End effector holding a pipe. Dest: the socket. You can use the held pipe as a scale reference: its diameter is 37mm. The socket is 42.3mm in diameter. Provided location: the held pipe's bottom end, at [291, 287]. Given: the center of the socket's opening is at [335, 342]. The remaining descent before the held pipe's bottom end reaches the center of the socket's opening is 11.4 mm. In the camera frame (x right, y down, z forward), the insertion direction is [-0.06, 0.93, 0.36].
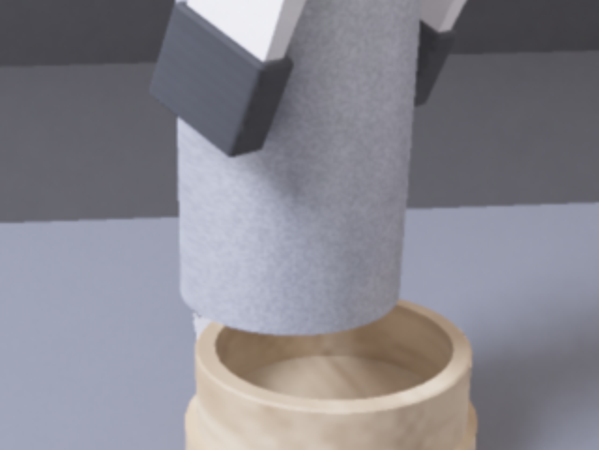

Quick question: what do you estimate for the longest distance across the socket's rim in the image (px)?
238

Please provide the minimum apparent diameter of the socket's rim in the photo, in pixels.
104

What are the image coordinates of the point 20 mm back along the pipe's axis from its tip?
[295, 174]

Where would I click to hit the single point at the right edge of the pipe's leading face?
[399, 290]

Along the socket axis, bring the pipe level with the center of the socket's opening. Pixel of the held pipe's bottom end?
[291, 347]

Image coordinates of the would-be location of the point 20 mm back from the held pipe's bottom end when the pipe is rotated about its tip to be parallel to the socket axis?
[293, 174]

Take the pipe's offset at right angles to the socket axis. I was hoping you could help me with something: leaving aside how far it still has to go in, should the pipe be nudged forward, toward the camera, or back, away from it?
back

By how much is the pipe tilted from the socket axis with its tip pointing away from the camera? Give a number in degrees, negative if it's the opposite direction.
0.8

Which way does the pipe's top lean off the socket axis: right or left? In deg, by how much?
0.9° right

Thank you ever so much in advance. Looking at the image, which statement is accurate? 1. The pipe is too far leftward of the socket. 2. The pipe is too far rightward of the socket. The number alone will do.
1

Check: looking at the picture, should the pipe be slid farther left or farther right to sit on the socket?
Farther right
